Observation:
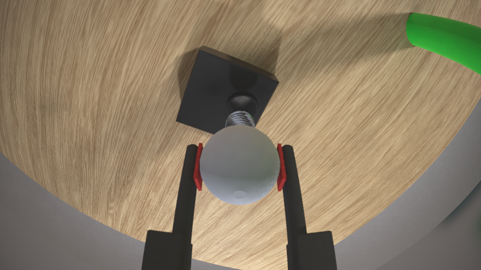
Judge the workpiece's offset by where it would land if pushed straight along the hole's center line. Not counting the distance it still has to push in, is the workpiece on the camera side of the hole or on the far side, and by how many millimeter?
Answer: On the far side, 4.7 mm.
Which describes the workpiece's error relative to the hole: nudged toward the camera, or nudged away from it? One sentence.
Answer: It's nudged away from the camera.
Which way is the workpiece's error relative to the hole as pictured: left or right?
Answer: Left
